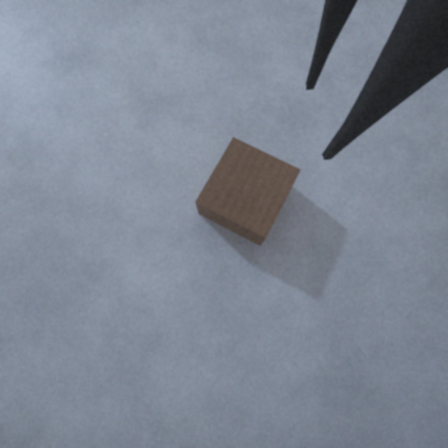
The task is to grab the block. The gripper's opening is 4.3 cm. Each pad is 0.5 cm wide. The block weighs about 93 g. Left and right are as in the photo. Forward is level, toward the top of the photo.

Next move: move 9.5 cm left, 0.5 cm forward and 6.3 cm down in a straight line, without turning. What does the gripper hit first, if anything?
Nothing
